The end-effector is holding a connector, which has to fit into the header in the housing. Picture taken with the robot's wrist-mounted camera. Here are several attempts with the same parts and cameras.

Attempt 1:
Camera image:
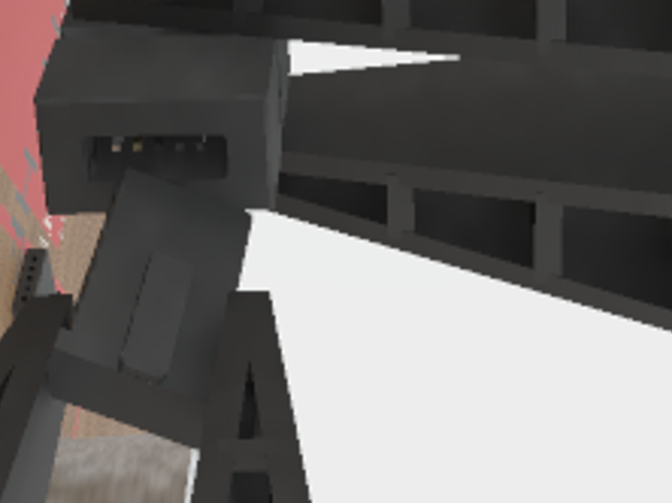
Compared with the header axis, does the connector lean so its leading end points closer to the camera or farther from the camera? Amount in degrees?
Closer, 1°
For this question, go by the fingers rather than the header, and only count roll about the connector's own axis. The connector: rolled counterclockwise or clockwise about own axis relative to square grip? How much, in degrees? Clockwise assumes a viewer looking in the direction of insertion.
Clockwise, 24°
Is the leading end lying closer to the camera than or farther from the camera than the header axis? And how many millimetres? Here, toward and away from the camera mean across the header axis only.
Farther, 4.4 mm

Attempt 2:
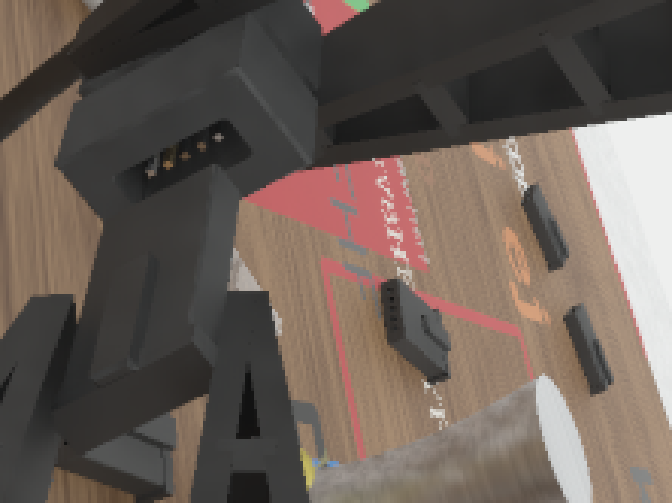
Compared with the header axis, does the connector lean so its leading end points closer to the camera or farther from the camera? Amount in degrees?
0°
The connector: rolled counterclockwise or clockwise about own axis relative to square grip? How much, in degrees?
Counterclockwise, 30°
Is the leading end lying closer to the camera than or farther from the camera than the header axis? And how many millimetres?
Farther, 0.2 mm

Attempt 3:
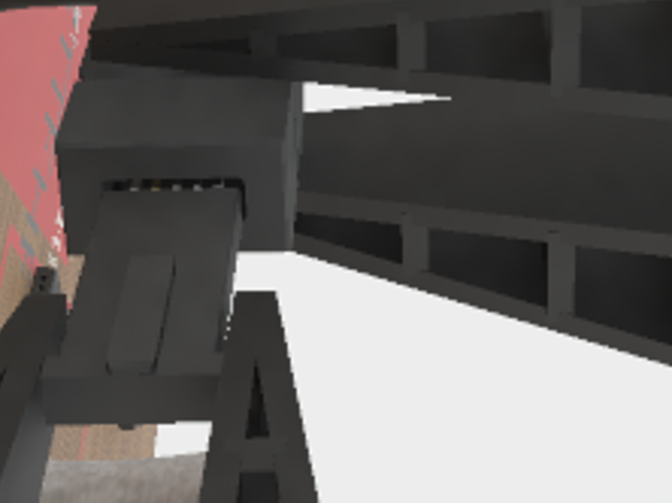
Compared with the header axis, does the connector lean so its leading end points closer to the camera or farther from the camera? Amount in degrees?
0°
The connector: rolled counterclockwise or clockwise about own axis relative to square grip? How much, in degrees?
0°
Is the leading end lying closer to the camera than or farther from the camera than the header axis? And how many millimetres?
0.0 mm

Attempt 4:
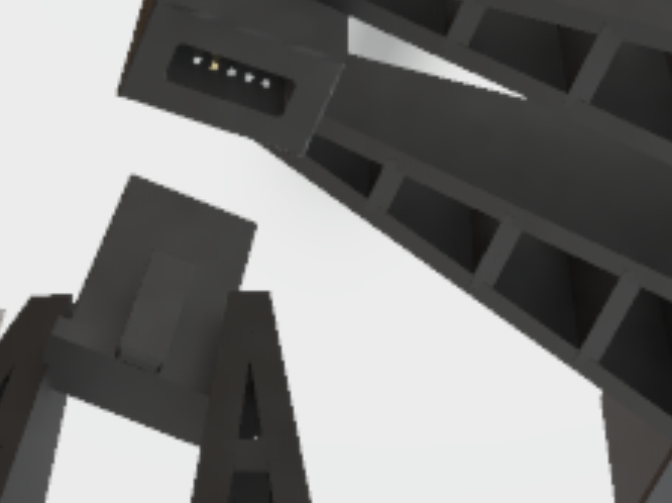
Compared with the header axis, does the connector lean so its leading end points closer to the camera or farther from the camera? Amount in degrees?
Farther, 3°
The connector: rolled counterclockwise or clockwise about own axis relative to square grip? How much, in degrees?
Clockwise, 22°
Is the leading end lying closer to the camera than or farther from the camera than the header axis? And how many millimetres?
Farther, 1.0 mm

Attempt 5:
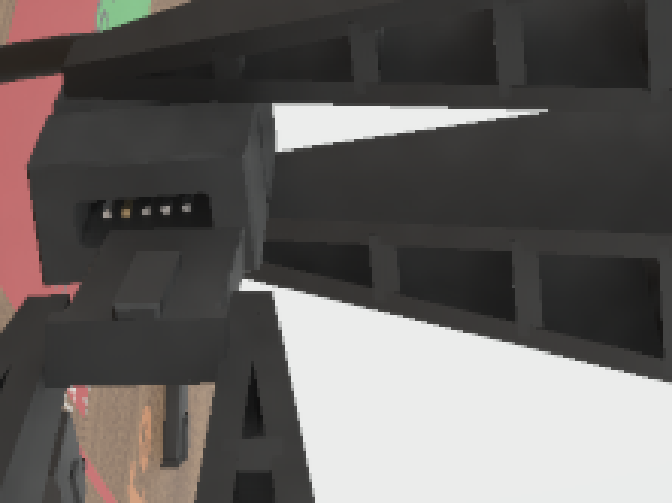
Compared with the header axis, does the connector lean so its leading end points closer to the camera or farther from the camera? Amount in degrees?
Farther, 16°
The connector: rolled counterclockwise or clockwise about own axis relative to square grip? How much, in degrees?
0°
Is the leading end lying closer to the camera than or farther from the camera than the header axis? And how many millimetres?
Closer, 1.1 mm

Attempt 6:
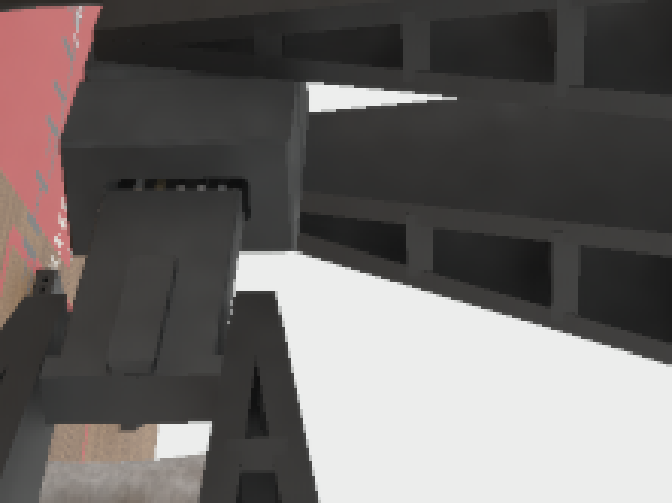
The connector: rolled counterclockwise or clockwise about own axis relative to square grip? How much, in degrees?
0°
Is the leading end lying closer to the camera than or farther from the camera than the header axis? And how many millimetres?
Farther, 0.1 mm

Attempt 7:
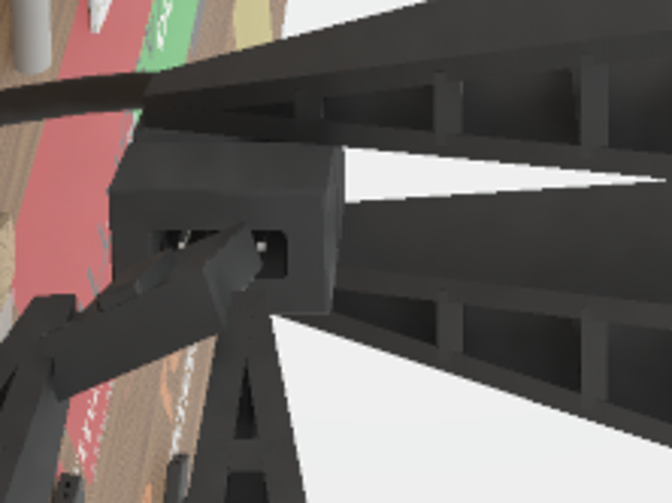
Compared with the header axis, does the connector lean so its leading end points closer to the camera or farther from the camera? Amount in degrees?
Farther, 18°
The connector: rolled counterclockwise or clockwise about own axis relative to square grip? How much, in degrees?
Counterclockwise, 22°
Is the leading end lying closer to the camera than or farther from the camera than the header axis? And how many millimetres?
Closer, 1.3 mm

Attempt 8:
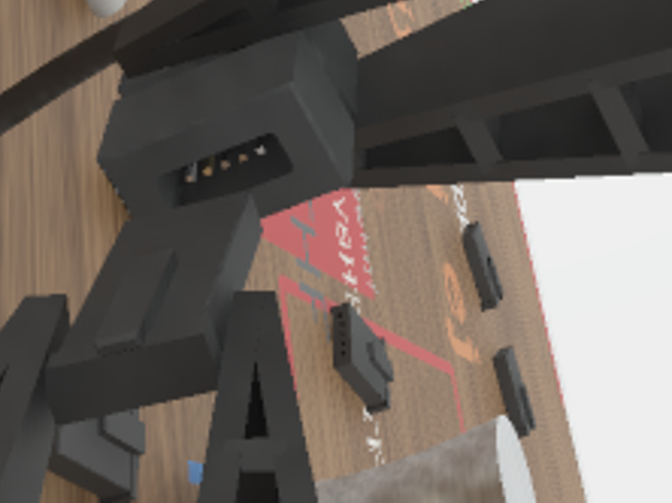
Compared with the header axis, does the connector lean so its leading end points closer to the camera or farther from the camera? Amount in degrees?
Farther, 8°
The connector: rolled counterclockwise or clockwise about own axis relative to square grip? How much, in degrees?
Counterclockwise, 16°
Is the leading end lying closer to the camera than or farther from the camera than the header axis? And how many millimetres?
Farther, 1.0 mm
